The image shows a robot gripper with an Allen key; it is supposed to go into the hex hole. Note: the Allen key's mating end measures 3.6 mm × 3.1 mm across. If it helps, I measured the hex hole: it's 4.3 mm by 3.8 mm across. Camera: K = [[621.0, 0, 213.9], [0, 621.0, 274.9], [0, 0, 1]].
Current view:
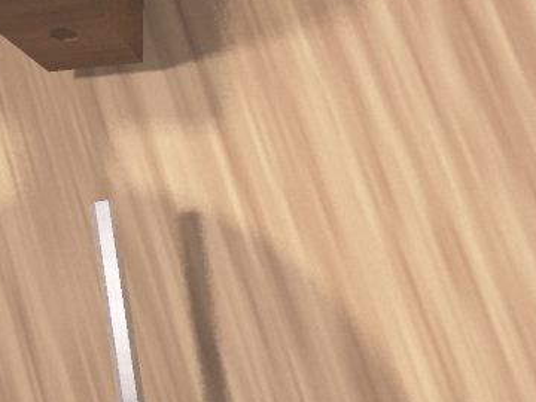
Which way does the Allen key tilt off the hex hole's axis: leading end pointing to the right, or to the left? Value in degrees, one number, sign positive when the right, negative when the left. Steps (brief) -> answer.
Leading end at (101, 202)
20 mm back along its center line: (123, 347)
If it were straight, that would be at (99, 349)
The difference has a component of 23.4 px to the right
At about 7.57 px/mm, that's 23.4 / 7.57 = 3.1 mm
Its rear end leans asin(3.1 / 20) = 9° that way, so its leading end points to the left
So: -9

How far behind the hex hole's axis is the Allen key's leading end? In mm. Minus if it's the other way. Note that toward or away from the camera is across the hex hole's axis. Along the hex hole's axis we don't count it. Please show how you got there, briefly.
Leading end at (101, 202), hex hole at (63, 34)
Gap along the axis ≈ 24.1 mm
Pushed straight in, it lands at (105, 31)
Its miss has a component of 7.8 px toward the viewer
Scale that way ≈ 3.23 px/mm
Offset = 7.8 / 3.23 = 2.4 mm
So: -2.4

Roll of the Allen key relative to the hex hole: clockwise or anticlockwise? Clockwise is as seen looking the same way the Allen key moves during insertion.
Clockwise
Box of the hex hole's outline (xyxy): [49, 28, 77, 41]
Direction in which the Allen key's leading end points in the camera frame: [-0.16, -0.98, 0.10]
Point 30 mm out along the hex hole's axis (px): (58, 245)
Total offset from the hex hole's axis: 6.2 mm
